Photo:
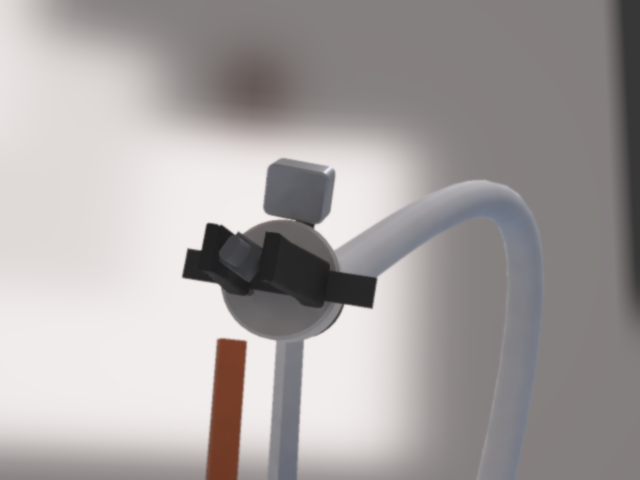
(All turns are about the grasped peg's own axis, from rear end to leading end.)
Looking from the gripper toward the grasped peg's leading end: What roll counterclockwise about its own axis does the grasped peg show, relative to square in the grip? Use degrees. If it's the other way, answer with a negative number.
+26

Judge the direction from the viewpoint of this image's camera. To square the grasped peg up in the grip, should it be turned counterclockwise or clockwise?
Counterclockwise

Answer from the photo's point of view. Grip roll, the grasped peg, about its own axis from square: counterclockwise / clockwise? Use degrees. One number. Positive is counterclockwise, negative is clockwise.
-26

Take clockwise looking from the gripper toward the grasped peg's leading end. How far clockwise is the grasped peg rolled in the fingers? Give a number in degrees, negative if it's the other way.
-26
